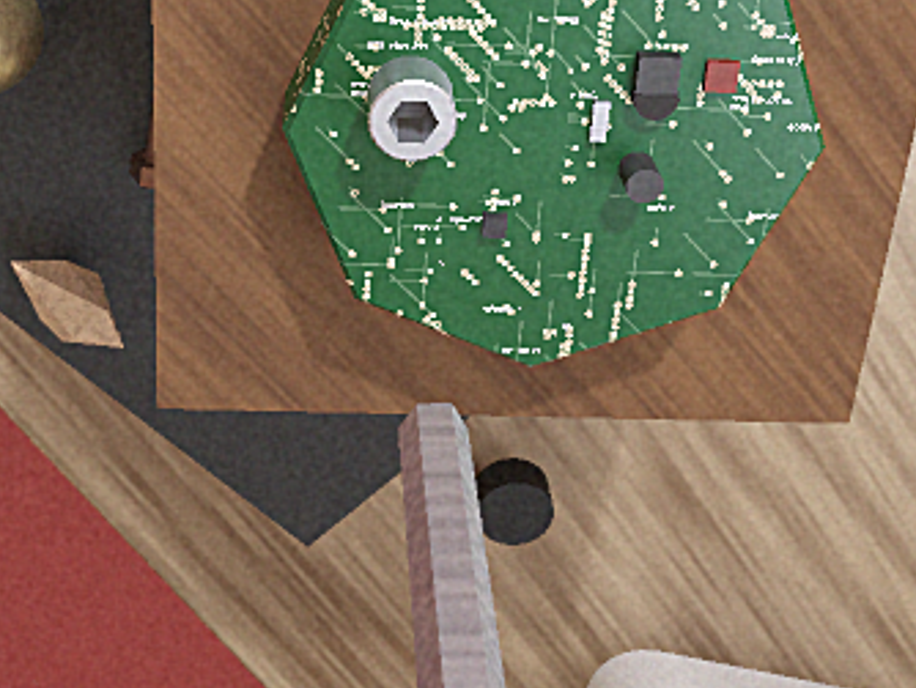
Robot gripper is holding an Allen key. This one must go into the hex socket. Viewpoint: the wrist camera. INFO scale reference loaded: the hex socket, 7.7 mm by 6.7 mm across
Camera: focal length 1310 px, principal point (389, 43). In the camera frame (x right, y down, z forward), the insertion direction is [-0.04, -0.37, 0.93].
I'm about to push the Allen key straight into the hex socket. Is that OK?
No. Move the Allen key 2.0 mm to the right and 6.5 mm nearer to the camera. Then slide it straight in.

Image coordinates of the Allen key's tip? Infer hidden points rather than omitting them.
(432, 425)

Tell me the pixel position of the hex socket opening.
(412, 122)

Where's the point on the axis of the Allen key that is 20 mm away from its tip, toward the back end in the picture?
(448, 570)

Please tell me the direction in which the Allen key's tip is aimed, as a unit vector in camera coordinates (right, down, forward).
[-0.04, -0.39, 0.92]

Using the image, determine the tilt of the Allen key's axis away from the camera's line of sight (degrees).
39.7

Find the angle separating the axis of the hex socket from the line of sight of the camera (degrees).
25.4

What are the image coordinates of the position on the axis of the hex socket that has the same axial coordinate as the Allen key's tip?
(445, 372)

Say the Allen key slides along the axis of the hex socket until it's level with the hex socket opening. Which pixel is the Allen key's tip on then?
(404, 163)

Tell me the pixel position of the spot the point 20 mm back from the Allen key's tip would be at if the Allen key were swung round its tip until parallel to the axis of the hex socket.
(447, 565)
